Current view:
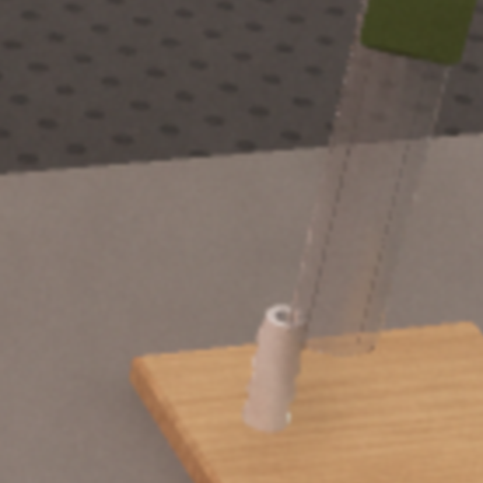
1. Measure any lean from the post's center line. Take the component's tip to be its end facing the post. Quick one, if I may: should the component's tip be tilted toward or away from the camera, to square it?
Away
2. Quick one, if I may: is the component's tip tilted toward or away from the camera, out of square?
Toward
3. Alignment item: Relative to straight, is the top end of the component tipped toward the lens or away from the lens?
The top end is tipped 2° away from the lens.
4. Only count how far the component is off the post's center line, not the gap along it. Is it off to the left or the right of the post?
right
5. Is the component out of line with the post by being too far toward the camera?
Yes
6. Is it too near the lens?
Yes
